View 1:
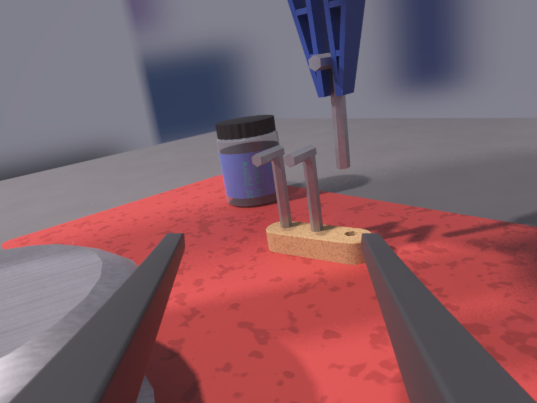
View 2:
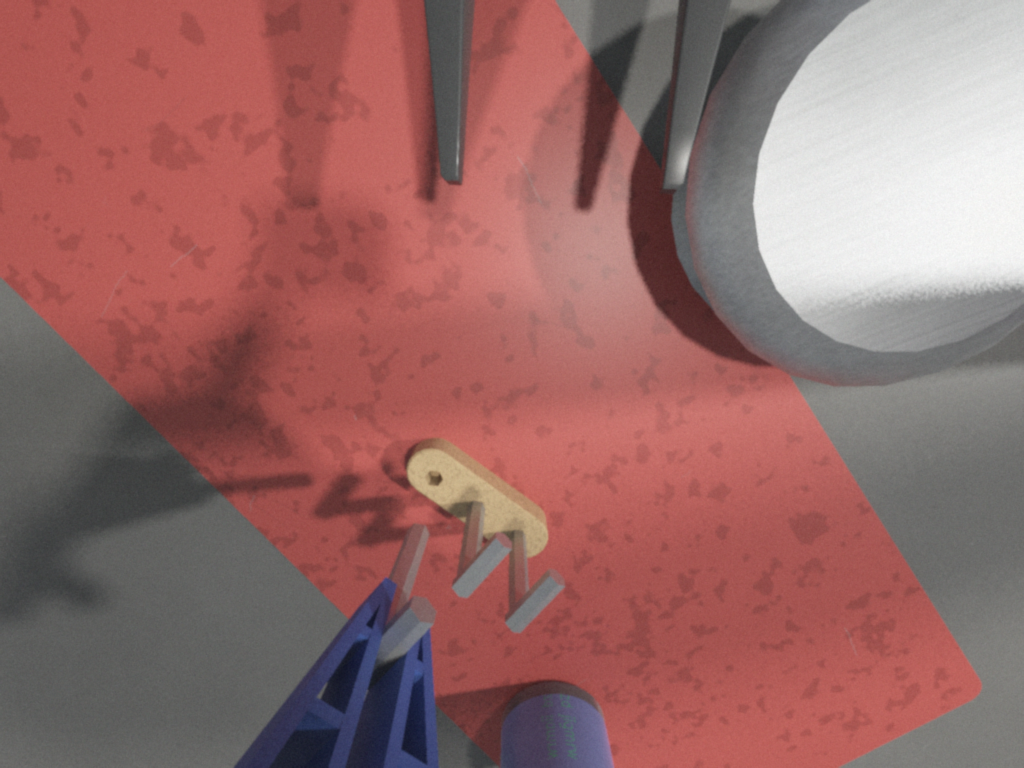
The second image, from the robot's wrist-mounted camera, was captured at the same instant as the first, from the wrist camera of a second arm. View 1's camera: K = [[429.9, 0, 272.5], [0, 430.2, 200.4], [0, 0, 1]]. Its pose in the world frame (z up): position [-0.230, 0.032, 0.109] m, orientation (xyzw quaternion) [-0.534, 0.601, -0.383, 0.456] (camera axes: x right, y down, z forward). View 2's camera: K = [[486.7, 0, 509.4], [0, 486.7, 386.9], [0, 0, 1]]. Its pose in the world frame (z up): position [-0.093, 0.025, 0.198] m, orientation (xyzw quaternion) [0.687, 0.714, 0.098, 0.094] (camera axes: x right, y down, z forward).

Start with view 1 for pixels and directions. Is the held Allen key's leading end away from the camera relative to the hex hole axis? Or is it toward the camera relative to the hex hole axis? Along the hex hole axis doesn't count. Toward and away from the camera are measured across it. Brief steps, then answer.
View 1: leading end at (343, 167), hex hole at (350, 233)
View 2: leading end at (418, 531), hex hole at (434, 478)
Let g be the gap along the axis, d the offset away from view 1's camera, and s the offset to the right in view 1
s ≈ -0.7 mm
In view 1 it looks 36.0 mm out along the axis: 0.92 g + 0.38 d = 36.0
In view 2 it looks 18.3 mm out along the axis: 0.46 g + 0.88 d + 0.13 s = 18.3
Solving: g = 38.9 mm, d = 0.6 mm
Answer: Away

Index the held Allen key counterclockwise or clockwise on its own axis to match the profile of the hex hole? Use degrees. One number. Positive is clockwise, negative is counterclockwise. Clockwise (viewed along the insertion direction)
-2

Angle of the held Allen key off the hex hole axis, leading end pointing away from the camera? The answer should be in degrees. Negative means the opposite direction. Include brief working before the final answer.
If it were straight, the held Allen key would be seen about 76° from end-on
It's seen about 75° from end-on
Its tail end leans 76 - 75 = 1° toward the camera, so its leading end points away from the camera
Answer: +1

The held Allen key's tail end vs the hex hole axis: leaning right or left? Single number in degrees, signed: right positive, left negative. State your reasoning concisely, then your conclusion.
Leading end at (343, 167)
30 mm back along its center line: (339, 112)
If it were straight, that would be at (338, 112)
The difference has a component of 0.9 px right
At about 1.94 px/mm, that's 0.9 / 1.94 = 0.5 mm
Its tail end leans asin(0.5 / 30) = 1° that way, so its leading end points left
Answer: +1

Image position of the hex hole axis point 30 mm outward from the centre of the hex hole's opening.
(346, 183)

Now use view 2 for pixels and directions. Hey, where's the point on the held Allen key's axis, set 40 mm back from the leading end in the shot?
(388, 614)

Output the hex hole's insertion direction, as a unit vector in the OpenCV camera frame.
[0.00, -0.27, 0.96]

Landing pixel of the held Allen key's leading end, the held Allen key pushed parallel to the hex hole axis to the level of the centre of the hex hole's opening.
(435, 480)

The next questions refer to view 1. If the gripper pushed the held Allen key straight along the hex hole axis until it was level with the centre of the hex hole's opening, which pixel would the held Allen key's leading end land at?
(349, 233)
